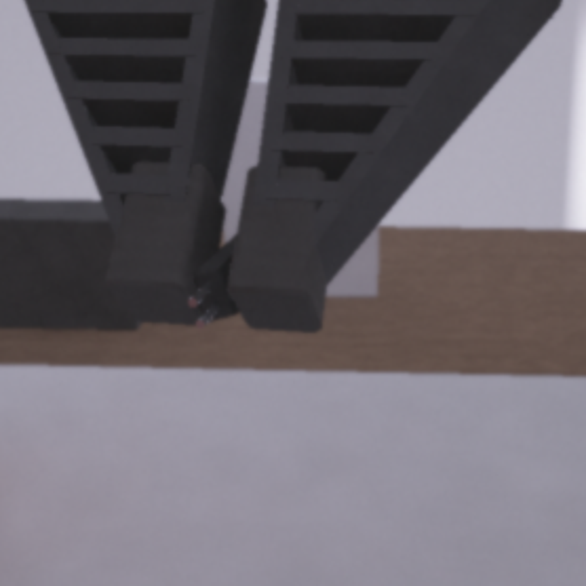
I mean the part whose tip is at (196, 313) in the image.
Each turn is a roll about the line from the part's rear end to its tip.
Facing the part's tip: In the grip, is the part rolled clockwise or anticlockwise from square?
Anticlockwise
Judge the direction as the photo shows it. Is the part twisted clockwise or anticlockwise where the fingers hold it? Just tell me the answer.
Anticlockwise
